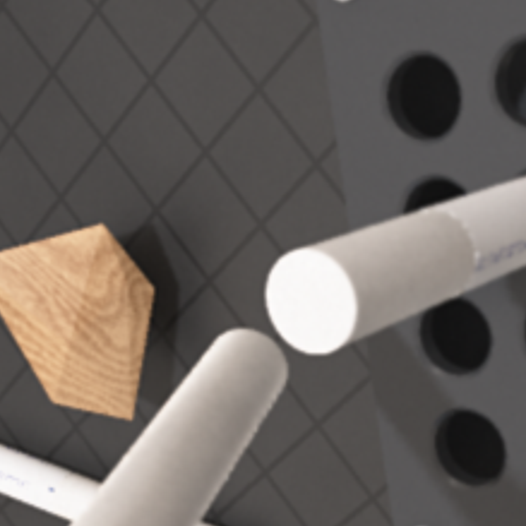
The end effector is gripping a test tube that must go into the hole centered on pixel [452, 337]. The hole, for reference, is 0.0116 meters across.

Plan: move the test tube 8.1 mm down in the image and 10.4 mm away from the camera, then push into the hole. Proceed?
Not yet. That move goes the wrong way. Tilt the test tube's rear end 16° up in the image and 13° away from the camera, pivoting on its tip. Move the test tube 8.1 mm down in the image and 10.4 mm toward the camera. Then push it straight in.
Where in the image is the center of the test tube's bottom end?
(250, 363)
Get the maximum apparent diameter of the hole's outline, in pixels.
81 px
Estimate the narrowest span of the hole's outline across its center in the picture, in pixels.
69 px
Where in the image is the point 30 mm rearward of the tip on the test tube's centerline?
(171, 476)
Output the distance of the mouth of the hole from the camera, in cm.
19.4 cm
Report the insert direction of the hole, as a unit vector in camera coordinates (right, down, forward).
[0.50, -0.27, 0.82]
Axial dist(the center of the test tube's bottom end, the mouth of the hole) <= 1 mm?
no
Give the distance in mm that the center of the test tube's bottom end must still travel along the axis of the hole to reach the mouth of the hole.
31.0 mm
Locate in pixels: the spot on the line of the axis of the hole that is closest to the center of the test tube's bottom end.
(336, 395)
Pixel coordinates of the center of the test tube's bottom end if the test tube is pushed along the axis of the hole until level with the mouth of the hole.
(374, 311)
